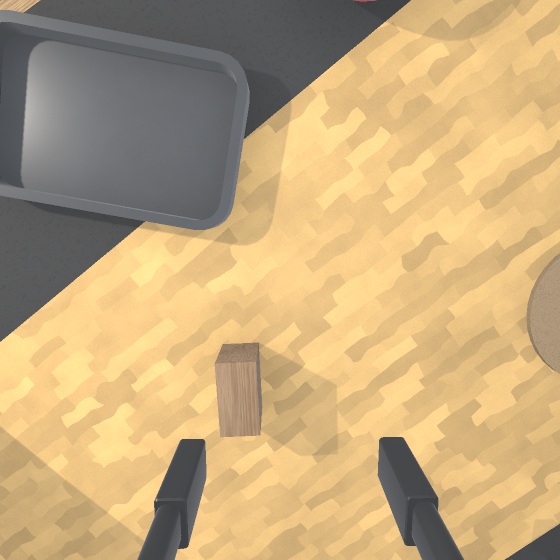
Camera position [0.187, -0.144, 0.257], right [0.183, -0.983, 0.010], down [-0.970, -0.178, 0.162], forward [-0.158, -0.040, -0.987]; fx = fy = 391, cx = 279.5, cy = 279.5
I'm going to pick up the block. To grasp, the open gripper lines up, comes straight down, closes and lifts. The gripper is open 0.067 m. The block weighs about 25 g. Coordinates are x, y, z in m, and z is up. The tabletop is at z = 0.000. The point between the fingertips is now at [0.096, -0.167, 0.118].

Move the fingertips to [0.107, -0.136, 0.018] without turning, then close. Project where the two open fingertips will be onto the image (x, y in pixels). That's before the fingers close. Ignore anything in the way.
[187, 339] and [293, 338]

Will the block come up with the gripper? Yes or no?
No

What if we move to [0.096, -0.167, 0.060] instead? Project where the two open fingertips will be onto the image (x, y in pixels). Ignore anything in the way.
[225, 392] and [350, 391]

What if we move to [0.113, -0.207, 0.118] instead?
[314, 437] and [486, 436]

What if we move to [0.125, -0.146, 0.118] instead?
[162, 380] and [340, 379]

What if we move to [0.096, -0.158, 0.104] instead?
[191, 437] and [349, 435]
